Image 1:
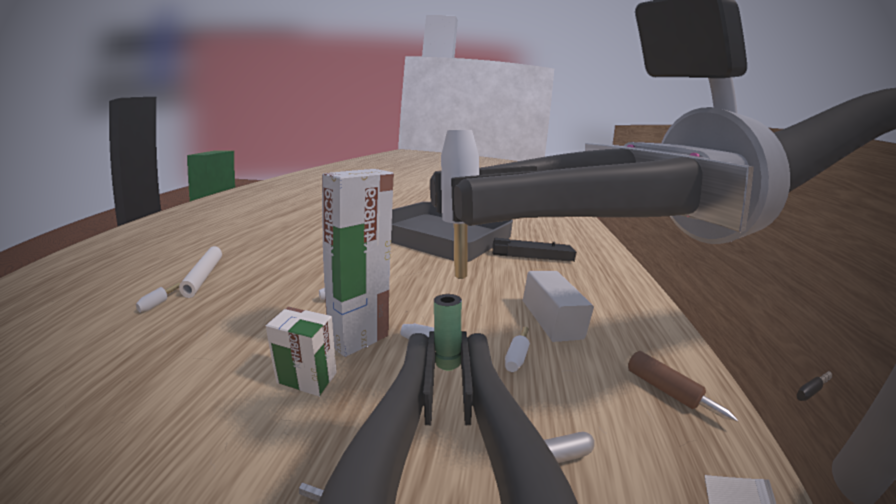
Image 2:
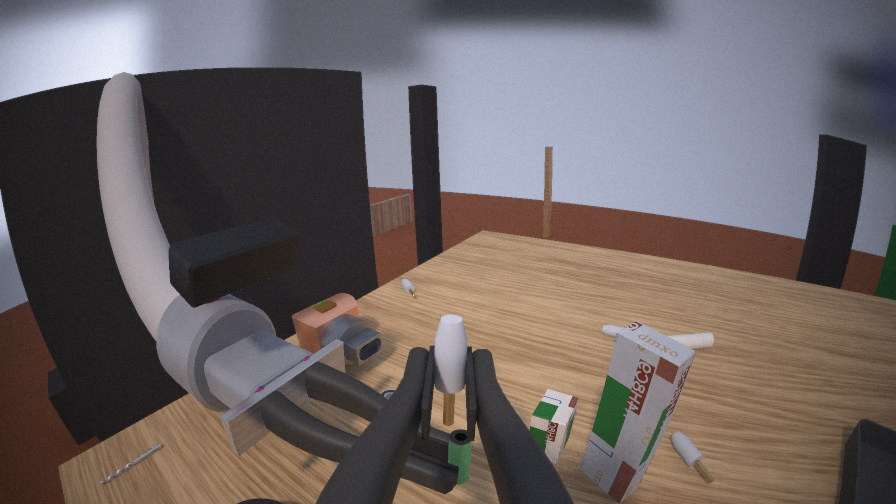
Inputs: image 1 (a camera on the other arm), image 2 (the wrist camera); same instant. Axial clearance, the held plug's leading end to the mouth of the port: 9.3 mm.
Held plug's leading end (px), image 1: [461, 277]
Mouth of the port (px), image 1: [447, 299]
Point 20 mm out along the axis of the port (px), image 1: [447, 239]
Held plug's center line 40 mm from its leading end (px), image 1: [459, 141]
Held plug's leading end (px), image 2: [448, 423]
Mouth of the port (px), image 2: [460, 437]
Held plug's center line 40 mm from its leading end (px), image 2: [451, 328]
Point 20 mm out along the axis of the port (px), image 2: [463, 397]
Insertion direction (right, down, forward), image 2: [-0.02, 0.97, 0.26]
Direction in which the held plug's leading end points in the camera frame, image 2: [-0.02, 0.97, 0.25]
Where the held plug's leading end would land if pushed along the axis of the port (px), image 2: [447, 441]
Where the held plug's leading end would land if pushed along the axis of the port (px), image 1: [460, 304]

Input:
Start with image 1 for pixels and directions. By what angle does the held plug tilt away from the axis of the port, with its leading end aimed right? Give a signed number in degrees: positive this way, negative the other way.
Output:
0.5

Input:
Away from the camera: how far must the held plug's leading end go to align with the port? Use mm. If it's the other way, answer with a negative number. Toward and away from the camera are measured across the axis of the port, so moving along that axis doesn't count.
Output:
4

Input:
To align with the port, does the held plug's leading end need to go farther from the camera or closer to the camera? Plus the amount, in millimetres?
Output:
Farther, 4 mm
